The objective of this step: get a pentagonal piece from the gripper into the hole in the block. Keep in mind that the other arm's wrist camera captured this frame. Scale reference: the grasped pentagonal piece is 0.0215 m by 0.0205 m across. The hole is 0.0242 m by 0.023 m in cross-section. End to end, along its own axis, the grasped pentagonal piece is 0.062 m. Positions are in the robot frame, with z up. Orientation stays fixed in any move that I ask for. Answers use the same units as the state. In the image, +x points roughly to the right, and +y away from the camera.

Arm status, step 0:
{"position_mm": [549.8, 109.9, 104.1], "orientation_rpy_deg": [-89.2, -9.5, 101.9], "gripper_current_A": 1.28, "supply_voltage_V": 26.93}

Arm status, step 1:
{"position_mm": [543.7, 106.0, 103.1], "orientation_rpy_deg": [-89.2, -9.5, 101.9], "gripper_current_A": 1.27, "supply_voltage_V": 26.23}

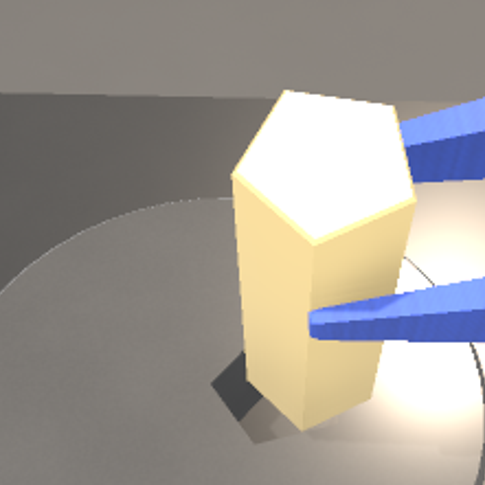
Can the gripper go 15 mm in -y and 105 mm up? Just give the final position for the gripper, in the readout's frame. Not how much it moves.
[543.7, 91.0, 208.1]
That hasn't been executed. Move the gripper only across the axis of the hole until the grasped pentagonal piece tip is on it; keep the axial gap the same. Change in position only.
[-5.6, 0.2, 0.0]
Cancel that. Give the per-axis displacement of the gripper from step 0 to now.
[-6.1, -3.9, -1.0]
